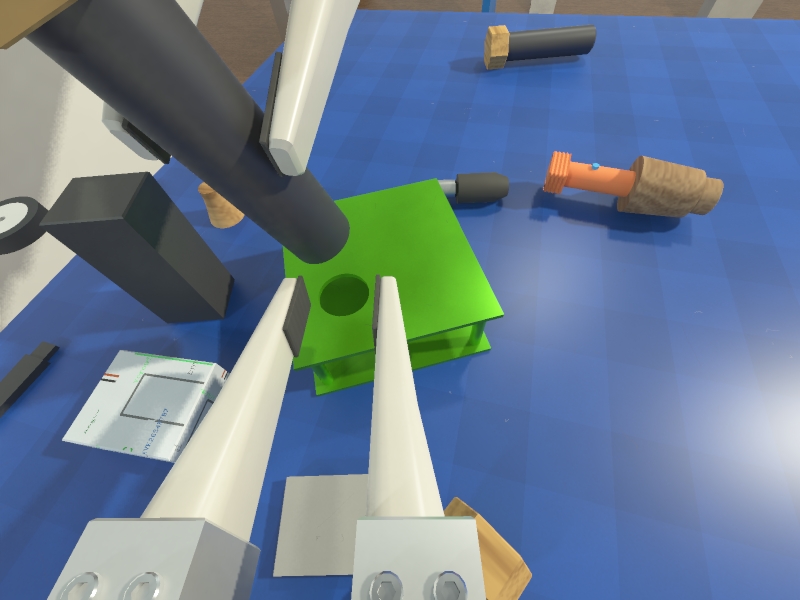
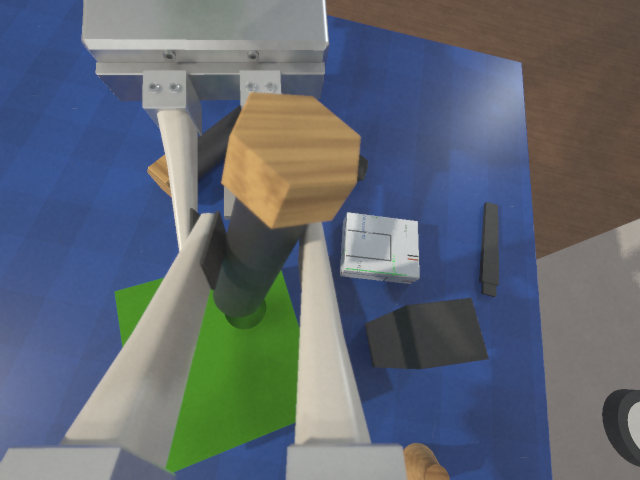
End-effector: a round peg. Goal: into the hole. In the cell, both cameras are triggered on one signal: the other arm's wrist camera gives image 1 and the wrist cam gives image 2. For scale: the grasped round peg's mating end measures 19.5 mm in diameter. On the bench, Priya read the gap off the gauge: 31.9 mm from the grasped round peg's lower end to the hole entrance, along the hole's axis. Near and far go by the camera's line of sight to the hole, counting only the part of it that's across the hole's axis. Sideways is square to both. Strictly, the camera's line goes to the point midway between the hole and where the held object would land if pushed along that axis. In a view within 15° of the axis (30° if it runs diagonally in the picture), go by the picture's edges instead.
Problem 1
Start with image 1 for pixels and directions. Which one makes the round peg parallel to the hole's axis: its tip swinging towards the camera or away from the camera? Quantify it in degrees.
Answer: 5° towards
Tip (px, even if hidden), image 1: [323, 238]
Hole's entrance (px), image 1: [343, 294]
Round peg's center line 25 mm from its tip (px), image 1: [273, 187]
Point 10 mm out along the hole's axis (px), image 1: [338, 279]
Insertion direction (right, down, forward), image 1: [0.06, 0.54, 0.84]
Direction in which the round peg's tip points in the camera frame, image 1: [0.31, 0.35, 0.89]
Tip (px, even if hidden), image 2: [238, 294]
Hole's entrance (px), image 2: [245, 307]
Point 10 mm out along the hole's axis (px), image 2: [243, 304]
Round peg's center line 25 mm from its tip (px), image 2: [249, 266]
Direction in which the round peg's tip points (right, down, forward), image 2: [-0.34, 0.52, 0.78]
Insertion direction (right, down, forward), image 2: [-0.12, 0.36, 0.93]
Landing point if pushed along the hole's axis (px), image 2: [245, 307]
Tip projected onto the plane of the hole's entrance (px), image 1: [344, 294]
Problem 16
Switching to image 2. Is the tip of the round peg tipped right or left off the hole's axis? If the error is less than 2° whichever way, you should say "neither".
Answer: Left
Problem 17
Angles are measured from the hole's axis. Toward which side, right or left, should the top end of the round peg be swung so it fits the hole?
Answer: left
